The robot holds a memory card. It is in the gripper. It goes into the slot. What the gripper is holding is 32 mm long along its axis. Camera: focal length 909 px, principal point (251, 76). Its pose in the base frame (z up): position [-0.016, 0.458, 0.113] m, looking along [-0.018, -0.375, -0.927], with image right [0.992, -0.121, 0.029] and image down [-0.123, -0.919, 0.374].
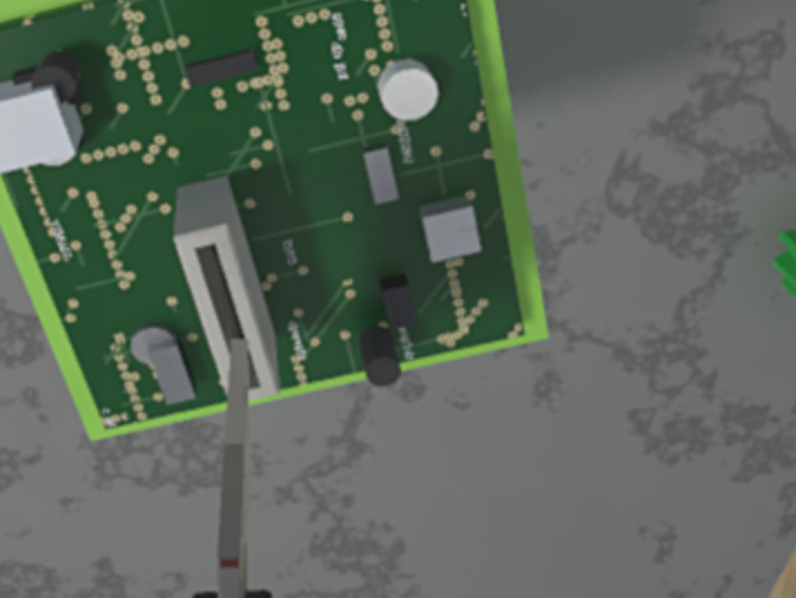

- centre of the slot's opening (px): (228, 320)
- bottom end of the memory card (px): (240, 418)
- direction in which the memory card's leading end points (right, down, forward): [0.02, -0.34, 0.94]
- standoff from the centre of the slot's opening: 13.4 mm
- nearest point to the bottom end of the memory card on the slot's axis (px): (229, 387)
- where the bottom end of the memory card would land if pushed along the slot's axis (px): (239, 349)

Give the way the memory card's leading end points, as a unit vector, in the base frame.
[0.04, -0.04, -1.00]

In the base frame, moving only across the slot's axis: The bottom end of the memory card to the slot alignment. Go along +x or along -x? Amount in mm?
-x, 0.8 mm

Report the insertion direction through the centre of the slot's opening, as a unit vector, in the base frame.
[0.00, 0.00, -1.00]

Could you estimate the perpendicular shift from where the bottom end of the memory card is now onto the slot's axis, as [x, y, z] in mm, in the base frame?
[-0.8, 5.1, 0.0]

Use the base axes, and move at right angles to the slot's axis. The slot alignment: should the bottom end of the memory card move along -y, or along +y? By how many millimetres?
+y, 5.1 mm

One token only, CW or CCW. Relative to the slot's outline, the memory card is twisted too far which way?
CW

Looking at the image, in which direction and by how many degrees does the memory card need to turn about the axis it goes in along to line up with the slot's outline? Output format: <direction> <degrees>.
counterclockwise 14.1

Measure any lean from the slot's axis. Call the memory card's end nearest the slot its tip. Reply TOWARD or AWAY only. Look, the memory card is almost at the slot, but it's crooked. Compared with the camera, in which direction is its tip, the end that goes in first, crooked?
AWAY

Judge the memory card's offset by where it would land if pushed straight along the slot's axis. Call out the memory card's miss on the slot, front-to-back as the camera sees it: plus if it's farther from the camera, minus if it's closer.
+5.0 mm

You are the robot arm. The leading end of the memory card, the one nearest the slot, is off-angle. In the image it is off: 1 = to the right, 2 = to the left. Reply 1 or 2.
1
